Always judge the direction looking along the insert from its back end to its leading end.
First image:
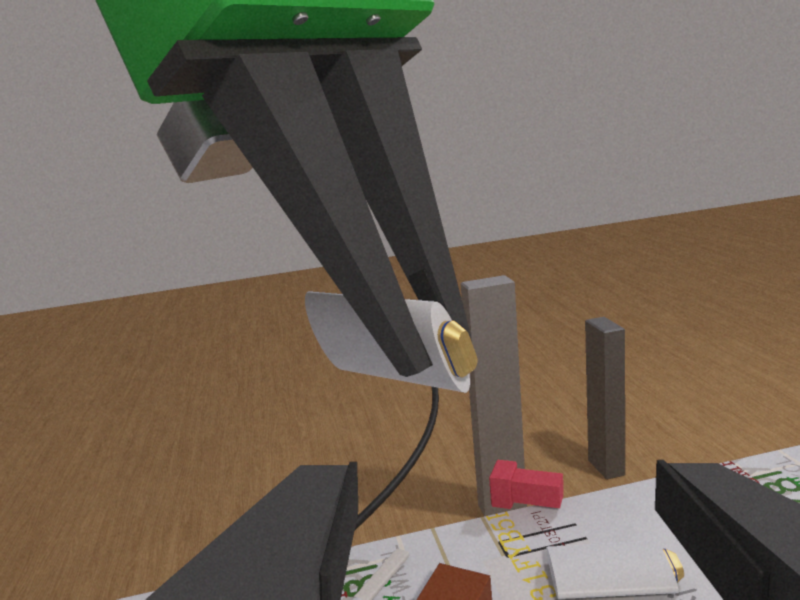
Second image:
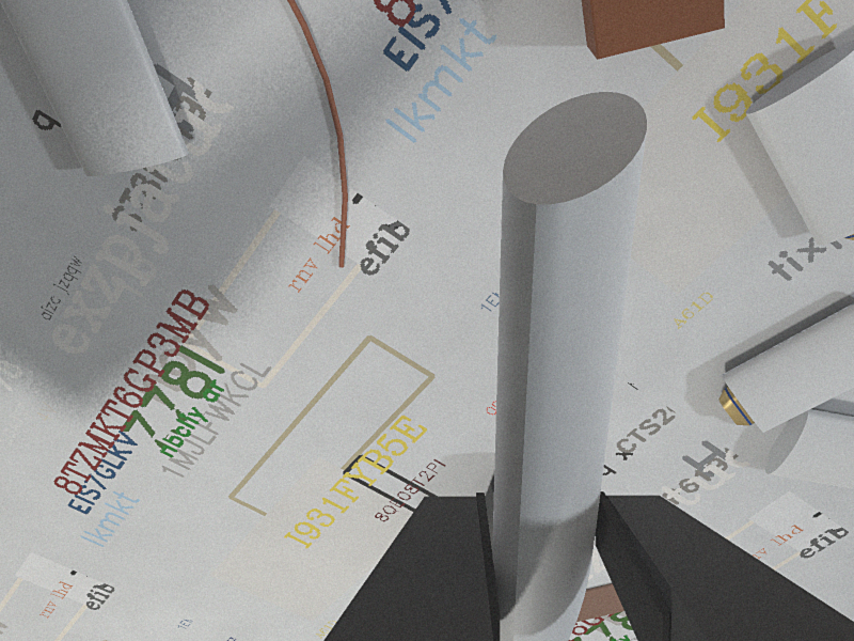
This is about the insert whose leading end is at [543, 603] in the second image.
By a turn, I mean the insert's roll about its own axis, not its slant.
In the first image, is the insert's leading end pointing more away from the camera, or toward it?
Toward

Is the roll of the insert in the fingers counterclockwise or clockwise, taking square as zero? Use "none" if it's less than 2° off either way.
Clockwise
